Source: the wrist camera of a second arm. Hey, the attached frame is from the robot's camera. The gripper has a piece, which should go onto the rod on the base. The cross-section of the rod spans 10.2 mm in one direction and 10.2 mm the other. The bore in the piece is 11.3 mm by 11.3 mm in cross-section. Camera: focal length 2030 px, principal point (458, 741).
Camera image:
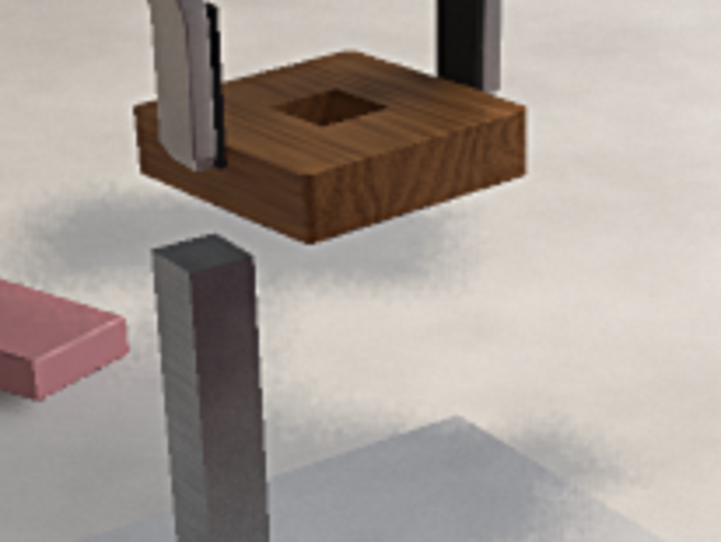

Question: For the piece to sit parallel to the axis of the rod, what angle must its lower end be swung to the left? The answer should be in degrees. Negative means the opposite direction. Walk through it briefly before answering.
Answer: Lower end at (332, 173)
10 mm back along its center line: (328, 98)
If it were straight, that would be at (330, 99)
The difference has a component of 1.5 px to the left
At about 7.66 px/mm, that's 1.5 / 7.66 = 0.2 mm
Its tail end leans asin(0.2 / 10) = 1° that way, so its lower end points to the right
So: 1
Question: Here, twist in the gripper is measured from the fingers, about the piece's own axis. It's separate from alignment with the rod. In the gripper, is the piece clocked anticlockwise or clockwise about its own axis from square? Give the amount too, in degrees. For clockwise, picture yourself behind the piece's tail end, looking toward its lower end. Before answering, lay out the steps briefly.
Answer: Across its lower end, its midline runs from (217, 208) to (439, 141)
Square in the fingers, that would run from (210, 205) to (446, 144)
So it's rolled about 5° anticlockwise
So: Anticlockwise, 5°
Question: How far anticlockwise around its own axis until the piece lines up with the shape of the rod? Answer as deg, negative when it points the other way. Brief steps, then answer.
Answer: Across its lower end, its midline runs from (217, 208) to (439, 141)
Matched to the rod, that would run from (210, 205) to (446, 144)
So it's rolled about 5° anticlockwise
So: -5
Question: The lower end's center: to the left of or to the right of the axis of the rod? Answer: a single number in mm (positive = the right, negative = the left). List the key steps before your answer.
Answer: Lower end at (332, 173), rod at (202, 252)
Gap along the axis ≈ 10.5 mm
Pushed straight on, it lands at (335, 248)
Its miss has a component of 132.6 px to the right
Scale that way ≈ 7.37 px/mm
Offset = 132.6 / 7.37 = 18.0 mm
So: 18.0
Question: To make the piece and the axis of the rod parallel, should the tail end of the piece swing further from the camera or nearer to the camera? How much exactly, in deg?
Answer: Nearer, 1°
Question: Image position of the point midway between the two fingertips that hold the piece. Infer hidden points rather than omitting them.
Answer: (336, 129)
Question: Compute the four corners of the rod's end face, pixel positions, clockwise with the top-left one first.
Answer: (151, 249), (215, 232), (254, 255), (189, 273)
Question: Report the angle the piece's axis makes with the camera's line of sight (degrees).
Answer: 71°
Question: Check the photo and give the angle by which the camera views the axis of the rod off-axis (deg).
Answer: 68°
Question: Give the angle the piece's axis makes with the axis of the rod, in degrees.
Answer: 2°
